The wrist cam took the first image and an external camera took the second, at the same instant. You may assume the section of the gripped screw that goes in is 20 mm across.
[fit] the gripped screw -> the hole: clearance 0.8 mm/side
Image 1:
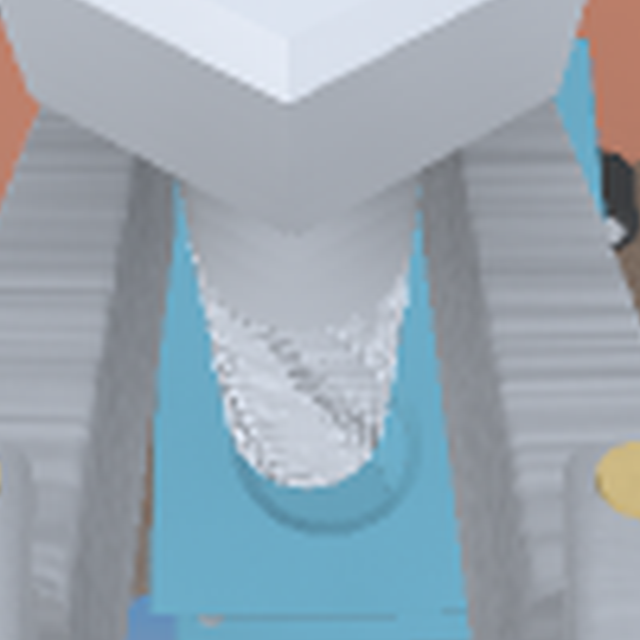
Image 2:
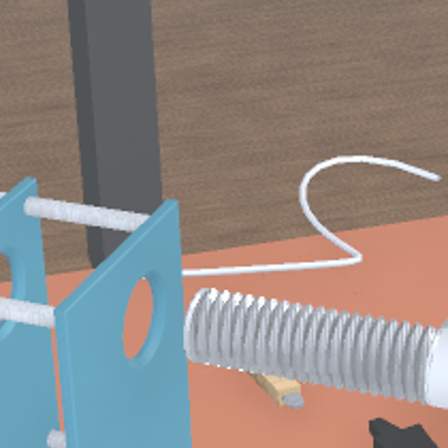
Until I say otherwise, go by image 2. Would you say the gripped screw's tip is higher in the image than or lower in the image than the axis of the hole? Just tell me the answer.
Higher

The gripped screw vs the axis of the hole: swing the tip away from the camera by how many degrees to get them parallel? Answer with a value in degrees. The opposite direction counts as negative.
1

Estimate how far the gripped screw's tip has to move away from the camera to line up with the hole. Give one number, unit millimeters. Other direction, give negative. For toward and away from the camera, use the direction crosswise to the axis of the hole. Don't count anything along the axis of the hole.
-2.6

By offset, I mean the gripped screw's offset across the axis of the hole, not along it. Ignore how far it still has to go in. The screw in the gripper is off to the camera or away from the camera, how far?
Away from the camera, 2.6 mm.

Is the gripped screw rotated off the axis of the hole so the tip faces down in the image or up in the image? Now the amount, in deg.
0°
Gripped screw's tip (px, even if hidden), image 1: (307, 414)
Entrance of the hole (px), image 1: (327, 442)
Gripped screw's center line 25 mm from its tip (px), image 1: (305, 357)
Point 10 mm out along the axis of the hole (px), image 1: (328, 424)
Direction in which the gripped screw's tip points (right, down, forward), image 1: [0.01, 0.44, 0.90]
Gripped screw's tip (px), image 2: (197, 324)
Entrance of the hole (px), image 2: (145, 319)
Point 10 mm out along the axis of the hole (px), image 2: (181, 325)
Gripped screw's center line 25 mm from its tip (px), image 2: (289, 340)
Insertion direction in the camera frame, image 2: [-0.94, -0.15, 0.30]
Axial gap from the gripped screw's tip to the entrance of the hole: 13.3 mm
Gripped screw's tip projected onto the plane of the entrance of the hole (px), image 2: (150, 316)
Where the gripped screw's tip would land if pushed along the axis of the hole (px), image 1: (306, 438)
